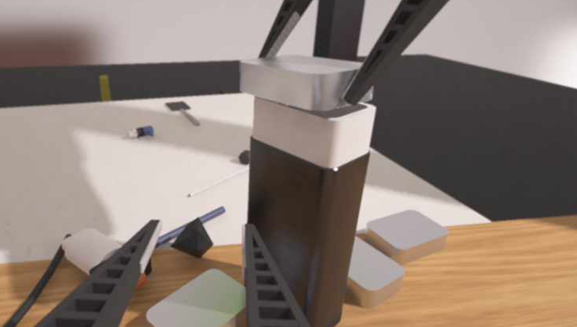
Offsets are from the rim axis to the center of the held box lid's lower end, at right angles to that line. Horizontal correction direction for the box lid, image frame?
right
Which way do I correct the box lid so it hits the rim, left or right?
right
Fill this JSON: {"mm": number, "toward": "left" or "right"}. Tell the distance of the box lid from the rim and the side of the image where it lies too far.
{"mm": 5.1, "toward": "left"}
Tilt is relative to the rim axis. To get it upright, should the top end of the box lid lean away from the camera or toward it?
toward
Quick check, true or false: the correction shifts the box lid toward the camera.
False
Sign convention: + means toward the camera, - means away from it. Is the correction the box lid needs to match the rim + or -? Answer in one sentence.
The correction is -.
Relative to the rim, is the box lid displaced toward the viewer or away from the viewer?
Toward the viewer
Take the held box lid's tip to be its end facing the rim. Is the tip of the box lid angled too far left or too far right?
Too far right
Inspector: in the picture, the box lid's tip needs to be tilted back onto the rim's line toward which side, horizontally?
Left
